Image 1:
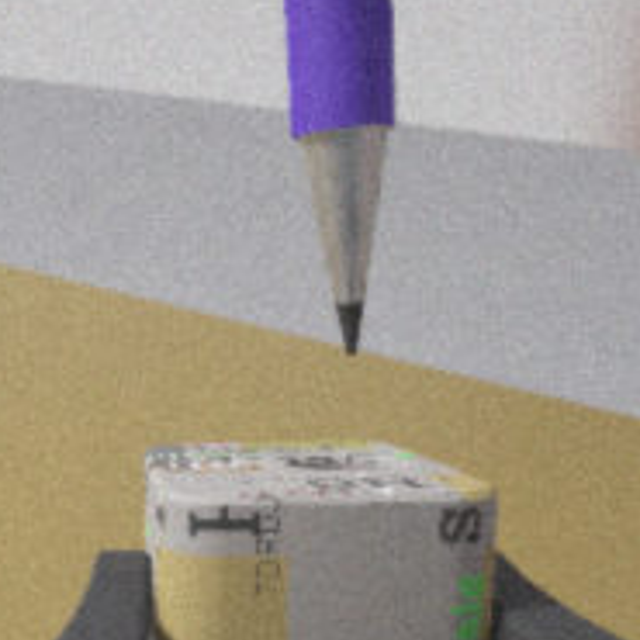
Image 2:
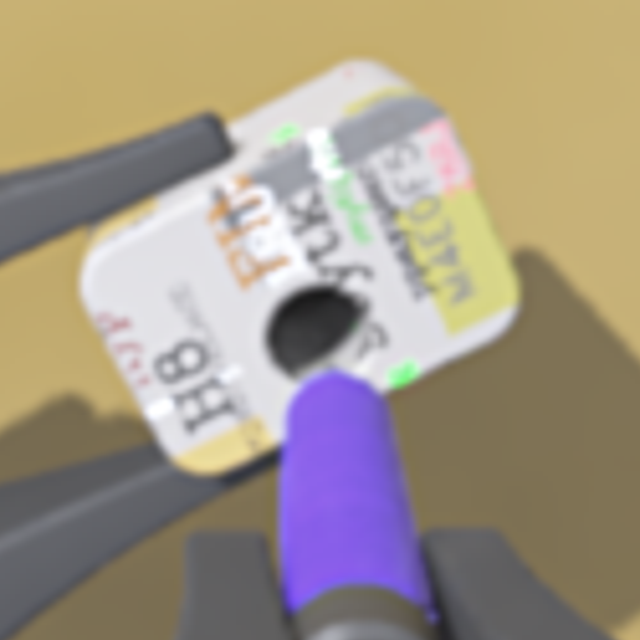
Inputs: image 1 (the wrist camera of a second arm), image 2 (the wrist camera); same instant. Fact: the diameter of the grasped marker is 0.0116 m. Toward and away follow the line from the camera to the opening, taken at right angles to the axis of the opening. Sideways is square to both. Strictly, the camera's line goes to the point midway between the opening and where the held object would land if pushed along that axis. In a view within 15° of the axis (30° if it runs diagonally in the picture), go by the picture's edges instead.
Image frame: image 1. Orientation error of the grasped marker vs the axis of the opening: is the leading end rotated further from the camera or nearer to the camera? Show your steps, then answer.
If it were straight, the grasped marker would be seen about 89° from end-on
It's seen about 84° from end-on
Its rear end leans 89 - 84 = 5° nearer to the camera, so its leading end points further from the camera
=> Further
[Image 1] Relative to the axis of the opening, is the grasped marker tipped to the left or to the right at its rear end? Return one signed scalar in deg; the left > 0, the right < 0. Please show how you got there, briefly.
Leading end at (351, 355)
30 mm back along its center line: (341, 79)
If it were straight, that would be at (360, 82)
The difference has a component of 19.0 px to the left
At about 9.14 px/mm, that's 19.0 / 9.14 = 2.1 mm
Its rear end leans asin(2.1 / 30) = 4° that way, so its leading end points to the right
=> +4
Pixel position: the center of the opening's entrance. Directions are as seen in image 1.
(346, 463)
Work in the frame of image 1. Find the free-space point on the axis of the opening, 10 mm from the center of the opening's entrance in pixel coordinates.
(349, 379)
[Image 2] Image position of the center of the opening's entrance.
(319, 338)
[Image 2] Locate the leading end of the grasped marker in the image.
(331, 368)
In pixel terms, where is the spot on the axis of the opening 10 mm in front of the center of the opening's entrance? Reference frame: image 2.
(328, 360)
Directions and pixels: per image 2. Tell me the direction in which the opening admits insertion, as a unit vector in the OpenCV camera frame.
[-0.01, -0.40, 0.92]
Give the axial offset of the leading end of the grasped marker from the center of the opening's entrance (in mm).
12.9
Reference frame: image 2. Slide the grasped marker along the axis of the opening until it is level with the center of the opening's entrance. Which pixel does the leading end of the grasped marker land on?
(319, 339)
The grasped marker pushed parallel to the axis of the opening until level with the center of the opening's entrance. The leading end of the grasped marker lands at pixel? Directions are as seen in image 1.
(348, 463)
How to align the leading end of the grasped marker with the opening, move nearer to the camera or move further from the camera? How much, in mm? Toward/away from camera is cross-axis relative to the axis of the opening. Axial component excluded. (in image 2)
0.2 mm nearer
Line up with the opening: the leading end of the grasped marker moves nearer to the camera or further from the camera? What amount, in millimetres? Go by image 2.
0.2 mm nearer
